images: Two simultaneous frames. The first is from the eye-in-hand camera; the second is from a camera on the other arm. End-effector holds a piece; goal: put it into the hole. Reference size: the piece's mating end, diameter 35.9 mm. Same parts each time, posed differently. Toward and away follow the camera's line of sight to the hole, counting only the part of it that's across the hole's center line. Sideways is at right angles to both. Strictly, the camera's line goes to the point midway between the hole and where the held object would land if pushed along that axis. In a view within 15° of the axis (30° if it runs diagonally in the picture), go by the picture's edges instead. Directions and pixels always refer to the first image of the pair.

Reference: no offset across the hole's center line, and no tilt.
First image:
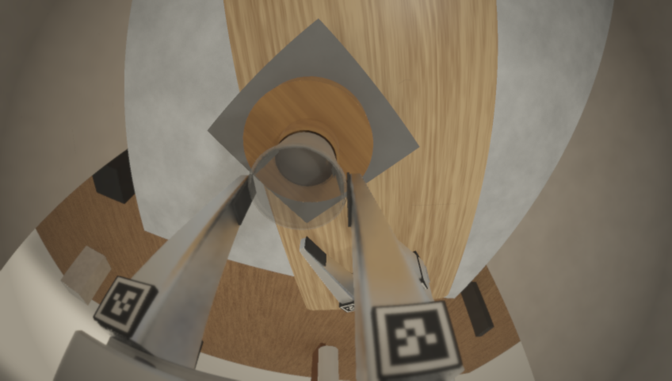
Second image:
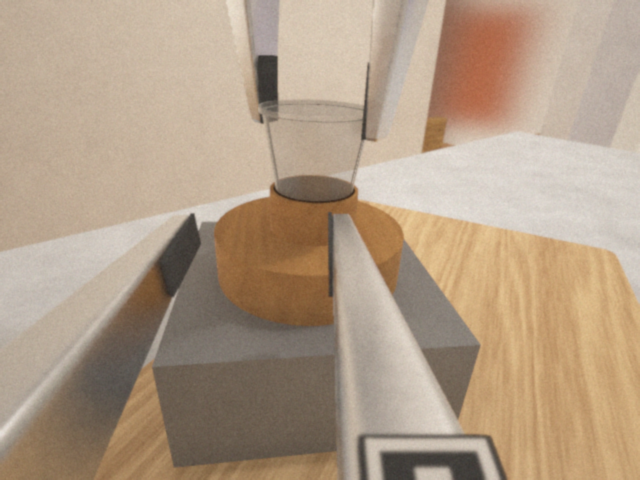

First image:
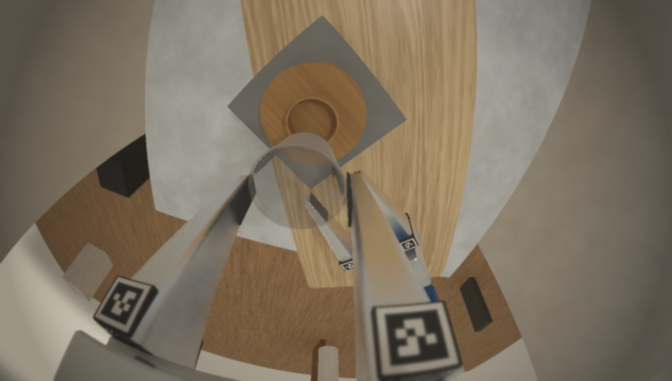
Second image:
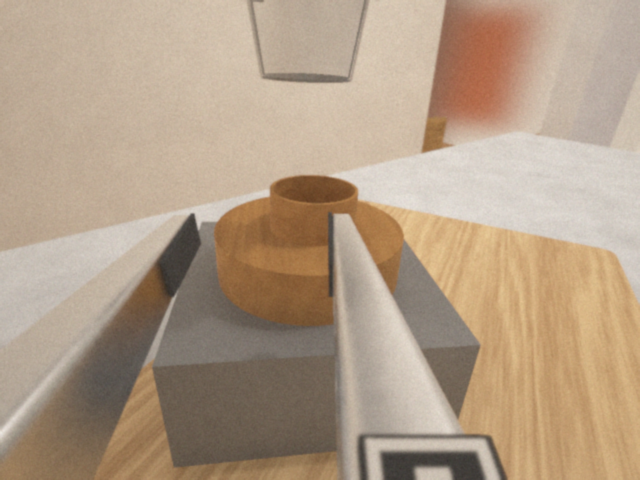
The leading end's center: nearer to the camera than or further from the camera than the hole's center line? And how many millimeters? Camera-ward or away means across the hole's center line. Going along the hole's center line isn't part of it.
further, 8.4 mm

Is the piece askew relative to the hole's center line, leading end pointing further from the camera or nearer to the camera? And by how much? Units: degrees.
0°
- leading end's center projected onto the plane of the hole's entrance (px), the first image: (312, 134)
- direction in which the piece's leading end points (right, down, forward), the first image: [0.01, -0.54, 0.84]
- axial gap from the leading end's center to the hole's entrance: 47.5 mm

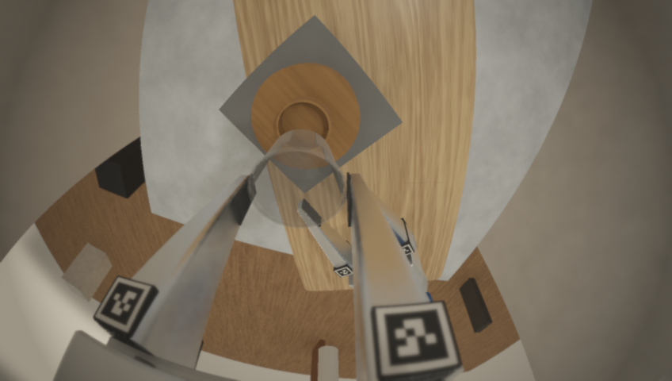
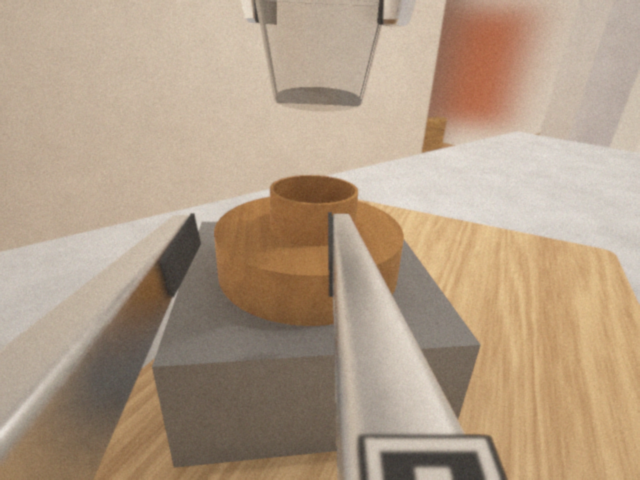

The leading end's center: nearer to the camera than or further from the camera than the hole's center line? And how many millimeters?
further, 3.7 mm

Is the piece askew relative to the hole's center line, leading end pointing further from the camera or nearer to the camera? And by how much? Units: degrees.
nearer, 4°
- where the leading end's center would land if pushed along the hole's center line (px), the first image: (308, 134)
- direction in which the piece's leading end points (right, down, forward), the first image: [-0.05, -0.62, 0.78]
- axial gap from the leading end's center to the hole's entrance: 40.1 mm
